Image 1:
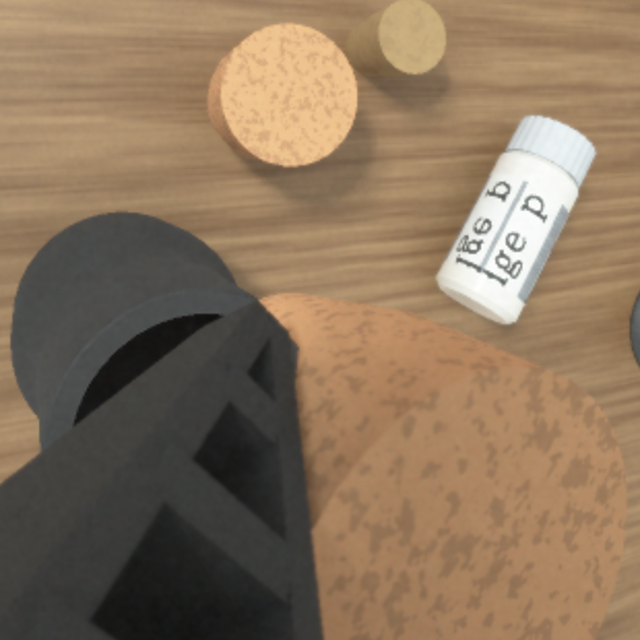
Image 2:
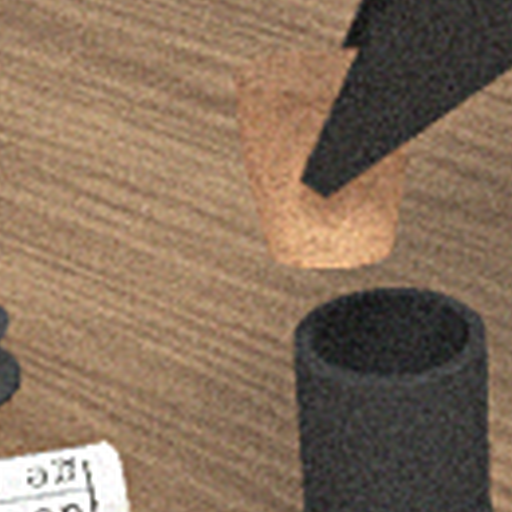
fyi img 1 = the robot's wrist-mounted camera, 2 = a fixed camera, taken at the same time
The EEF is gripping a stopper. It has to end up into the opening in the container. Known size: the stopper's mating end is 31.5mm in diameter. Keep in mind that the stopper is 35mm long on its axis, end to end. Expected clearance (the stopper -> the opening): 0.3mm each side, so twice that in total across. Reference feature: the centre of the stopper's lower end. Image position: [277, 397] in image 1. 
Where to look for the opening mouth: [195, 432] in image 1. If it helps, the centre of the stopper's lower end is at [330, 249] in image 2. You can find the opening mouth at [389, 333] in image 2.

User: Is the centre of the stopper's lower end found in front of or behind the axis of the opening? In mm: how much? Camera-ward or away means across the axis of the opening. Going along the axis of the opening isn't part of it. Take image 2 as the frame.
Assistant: in front, 4 mm
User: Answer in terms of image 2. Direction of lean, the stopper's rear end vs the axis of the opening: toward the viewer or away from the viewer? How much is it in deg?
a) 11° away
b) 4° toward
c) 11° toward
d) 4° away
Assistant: a
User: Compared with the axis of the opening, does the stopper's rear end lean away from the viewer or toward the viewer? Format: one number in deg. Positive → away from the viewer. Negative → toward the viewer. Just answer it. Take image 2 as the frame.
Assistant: 11
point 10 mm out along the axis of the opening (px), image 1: [211, 458]
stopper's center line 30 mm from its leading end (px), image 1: [434, 545]
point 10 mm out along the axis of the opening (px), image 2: [387, 290]
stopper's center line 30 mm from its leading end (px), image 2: [323, 97]
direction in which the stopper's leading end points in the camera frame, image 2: [0.03, 0.92, 0.40]
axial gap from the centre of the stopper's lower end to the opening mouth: 22 mm
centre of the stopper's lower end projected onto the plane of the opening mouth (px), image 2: [336, 345]
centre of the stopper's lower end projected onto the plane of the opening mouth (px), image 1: [231, 353]
